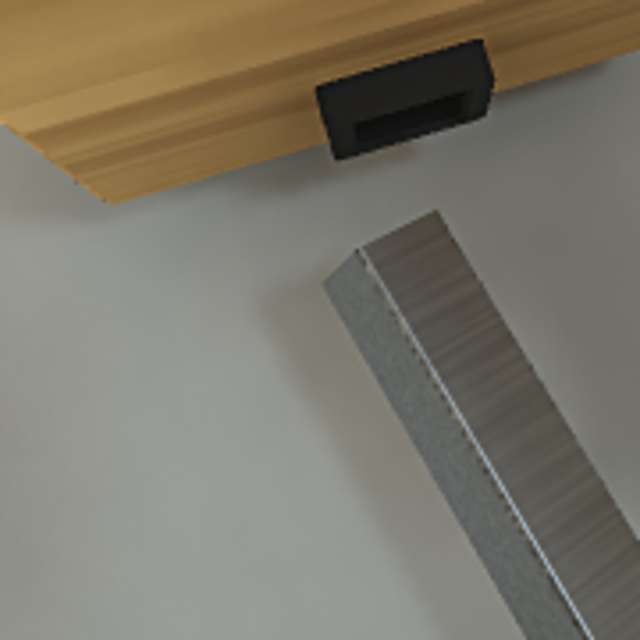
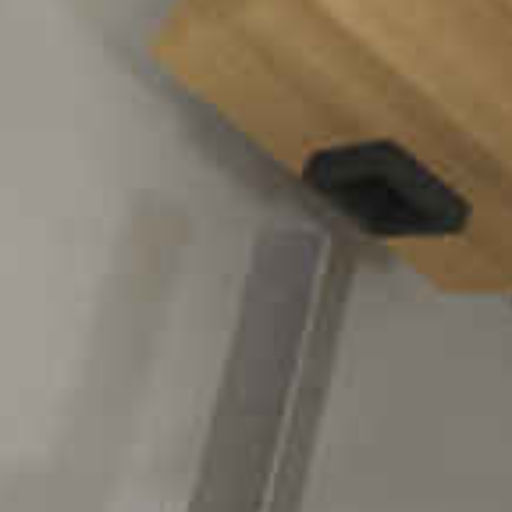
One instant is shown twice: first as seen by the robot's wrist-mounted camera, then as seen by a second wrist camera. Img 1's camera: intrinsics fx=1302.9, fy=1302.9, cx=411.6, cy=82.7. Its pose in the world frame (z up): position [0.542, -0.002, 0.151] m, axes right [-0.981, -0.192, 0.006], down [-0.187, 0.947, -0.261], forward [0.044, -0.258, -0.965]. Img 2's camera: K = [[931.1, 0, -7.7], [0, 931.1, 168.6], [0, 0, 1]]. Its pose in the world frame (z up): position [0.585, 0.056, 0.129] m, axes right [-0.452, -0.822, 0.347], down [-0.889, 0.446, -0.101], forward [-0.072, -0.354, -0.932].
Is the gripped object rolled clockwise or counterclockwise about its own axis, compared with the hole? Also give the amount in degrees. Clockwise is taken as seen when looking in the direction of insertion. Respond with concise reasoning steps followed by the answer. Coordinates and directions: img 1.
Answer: Across its tip, its midline runs from (337, 268) to (418, 227)
Matched to the hole, that would run from (333, 274) to (423, 220)
So it's rolled about 27° clockwise
So: clockwise, 27 deg
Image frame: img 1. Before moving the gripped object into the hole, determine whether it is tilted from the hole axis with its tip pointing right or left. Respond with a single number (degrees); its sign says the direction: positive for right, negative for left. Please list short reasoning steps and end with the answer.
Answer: Tip at (378, 247)
30 mm back along its center line: (547, 531)
If it were straight, that would be at (473, 566)
The difference has a component of 80.4 px right
At about 11.1 px/mm, that's 80.4 / 11.1 = 7.2 mm
Its tail end leans asin(7.2 / 30) = 14° that way, so its tip points left
So: -14
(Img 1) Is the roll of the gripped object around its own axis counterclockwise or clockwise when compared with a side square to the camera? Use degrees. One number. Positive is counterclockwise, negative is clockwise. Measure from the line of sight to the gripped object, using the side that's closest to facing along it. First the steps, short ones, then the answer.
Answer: Across its tip, its midline runs from (337, 268) to (418, 227)
Square to the camera, that would run from (333, 274) to (423, 220)
So it's rolled about 30° clockwise
So: -30
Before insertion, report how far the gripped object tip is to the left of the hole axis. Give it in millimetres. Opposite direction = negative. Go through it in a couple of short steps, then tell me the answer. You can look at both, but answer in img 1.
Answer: Tip at (378, 247), hole at (411, 121)
Gap along the axis ≈ 10.9 mm
Pushed straight in, it lands at (347, 141)
Its miss has a component of 67.1 px left
Scale that way ≈ 10.23 px/mm
Offset = 67.1 / 10.23 = 6.6 mm
So: 6.6
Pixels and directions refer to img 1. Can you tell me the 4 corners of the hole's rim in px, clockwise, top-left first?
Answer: (354, 124), (468, 91), (462, 119), (358, 150)
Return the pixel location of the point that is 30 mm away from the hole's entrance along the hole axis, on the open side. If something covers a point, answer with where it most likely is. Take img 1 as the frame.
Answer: (506, 424)
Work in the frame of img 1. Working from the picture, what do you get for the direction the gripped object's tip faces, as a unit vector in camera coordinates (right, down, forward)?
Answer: [-0.51, -0.83, 0.23]
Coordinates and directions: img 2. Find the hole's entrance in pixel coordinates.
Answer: (377, 203)
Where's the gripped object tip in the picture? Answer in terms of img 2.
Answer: (309, 242)
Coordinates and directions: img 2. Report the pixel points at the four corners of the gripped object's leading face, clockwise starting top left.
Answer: (258, 226), (331, 235), (359, 259), (289, 249)
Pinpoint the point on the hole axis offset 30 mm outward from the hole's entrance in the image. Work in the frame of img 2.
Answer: (284, 394)
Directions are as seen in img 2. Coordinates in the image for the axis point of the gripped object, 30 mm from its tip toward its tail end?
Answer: (254, 466)
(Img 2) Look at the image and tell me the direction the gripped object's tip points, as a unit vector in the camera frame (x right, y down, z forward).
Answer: [0.31, -0.93, 0.22]
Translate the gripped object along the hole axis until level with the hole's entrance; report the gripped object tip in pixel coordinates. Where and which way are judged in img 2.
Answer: (342, 176)
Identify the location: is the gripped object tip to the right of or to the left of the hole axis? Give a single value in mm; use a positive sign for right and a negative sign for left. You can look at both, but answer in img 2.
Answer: -5.6
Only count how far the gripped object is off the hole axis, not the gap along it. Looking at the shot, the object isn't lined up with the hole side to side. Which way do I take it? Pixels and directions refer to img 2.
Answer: Right
